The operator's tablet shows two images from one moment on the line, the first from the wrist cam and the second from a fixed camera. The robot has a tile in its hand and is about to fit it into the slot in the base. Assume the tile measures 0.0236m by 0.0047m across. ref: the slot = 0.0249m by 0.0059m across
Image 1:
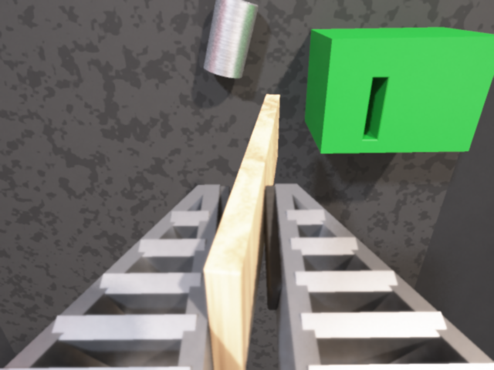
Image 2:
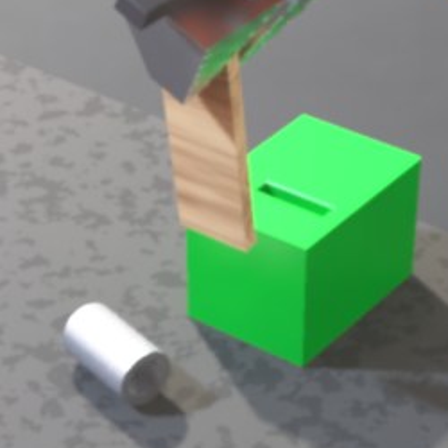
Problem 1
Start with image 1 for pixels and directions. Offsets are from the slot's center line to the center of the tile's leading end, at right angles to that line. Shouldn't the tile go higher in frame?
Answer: Yes
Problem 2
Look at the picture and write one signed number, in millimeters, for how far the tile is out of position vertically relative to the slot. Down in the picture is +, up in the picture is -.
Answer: +3.0 mm
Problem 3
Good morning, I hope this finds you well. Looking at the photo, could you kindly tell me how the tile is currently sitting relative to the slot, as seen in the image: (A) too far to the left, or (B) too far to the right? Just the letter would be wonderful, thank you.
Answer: A
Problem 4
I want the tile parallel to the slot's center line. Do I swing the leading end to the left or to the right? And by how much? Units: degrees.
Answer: Left, 8°
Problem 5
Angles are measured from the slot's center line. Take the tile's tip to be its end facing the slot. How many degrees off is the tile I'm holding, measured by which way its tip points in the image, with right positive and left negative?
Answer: 8°
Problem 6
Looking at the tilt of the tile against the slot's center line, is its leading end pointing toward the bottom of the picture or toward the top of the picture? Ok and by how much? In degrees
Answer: 0°
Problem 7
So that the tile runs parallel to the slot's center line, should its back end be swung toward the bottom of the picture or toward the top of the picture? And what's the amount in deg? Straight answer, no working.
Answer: 0°
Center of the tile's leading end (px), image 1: [272, 126]
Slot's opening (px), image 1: [375, 110]
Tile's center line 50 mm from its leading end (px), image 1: [256, 195]
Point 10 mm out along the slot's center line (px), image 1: [384, 118]
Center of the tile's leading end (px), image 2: [218, 233]
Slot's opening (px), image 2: [294, 198]
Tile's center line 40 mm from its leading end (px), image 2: [205, 121]
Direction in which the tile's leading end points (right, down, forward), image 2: [0.14, 0.70, 0.70]
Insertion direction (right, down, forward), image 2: [0.05, 0.78, 0.62]
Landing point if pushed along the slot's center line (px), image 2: [218, 264]
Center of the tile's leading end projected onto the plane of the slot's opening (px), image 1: [270, 117]
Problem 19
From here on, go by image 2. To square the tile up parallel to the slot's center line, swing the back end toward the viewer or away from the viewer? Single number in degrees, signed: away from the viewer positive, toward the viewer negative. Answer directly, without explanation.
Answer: +7
